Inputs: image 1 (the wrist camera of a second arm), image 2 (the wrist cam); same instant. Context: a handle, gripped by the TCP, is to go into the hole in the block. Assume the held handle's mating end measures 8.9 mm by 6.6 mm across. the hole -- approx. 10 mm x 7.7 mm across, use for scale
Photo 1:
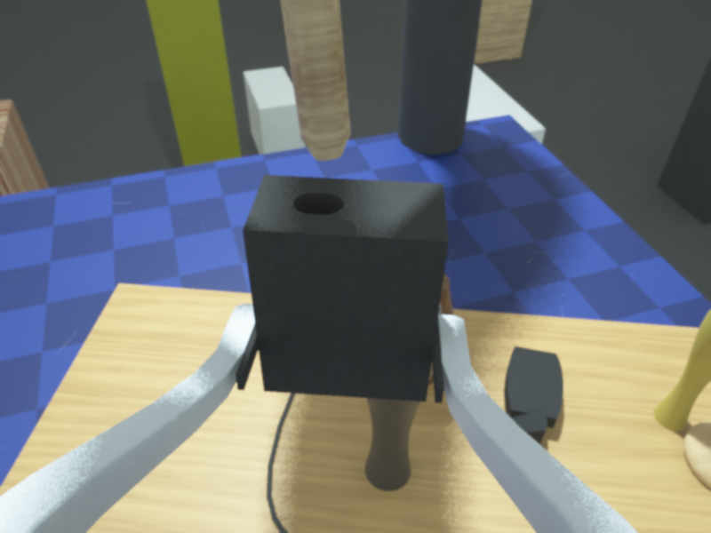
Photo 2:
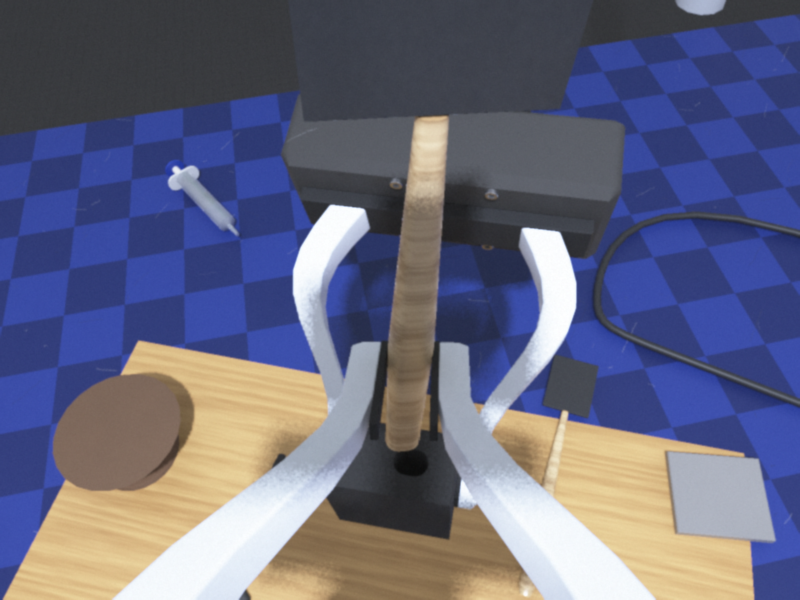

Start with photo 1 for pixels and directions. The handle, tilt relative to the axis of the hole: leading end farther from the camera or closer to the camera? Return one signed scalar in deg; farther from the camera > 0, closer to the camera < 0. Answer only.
1

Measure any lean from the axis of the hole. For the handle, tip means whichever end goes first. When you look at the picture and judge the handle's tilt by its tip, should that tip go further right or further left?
The tip should go further left.

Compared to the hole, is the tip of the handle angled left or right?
Right.

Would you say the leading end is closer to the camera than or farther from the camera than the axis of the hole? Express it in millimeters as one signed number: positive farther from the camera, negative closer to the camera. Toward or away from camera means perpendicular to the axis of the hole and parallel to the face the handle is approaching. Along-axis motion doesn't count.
-1.5

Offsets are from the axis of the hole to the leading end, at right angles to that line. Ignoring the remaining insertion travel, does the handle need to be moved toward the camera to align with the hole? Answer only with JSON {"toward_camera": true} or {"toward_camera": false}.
{"toward_camera": false}

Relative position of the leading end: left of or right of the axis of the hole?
right

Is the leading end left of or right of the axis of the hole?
right

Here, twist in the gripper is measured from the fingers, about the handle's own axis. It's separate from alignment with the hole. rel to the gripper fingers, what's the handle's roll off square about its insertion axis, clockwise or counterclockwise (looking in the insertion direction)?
counterclockwise

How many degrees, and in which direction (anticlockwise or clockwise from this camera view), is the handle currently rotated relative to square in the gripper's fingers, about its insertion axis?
8°, anticlockwise

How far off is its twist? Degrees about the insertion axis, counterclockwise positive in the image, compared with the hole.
+17

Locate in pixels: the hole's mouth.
[318, 203]

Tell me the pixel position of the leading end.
[327, 154]

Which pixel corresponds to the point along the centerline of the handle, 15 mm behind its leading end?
[318, 74]

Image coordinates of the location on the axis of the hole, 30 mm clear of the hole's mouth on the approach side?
[313, 49]

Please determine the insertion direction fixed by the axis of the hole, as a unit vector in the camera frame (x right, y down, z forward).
[-0.02, 0.78, 0.62]

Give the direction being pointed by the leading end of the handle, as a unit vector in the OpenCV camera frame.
[0.06, 0.77, 0.64]

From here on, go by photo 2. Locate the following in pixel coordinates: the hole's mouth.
[410, 462]

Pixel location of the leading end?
[401, 443]

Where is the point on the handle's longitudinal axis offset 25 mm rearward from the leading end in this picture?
[405, 408]

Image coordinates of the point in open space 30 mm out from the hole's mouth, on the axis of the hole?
[405, 425]

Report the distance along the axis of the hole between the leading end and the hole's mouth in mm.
11.5 mm

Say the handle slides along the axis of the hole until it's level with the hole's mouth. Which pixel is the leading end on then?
[404, 456]

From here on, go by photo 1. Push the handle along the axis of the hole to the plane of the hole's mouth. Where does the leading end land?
[328, 207]

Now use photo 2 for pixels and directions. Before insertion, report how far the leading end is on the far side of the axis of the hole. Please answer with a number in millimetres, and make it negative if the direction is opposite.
1.9
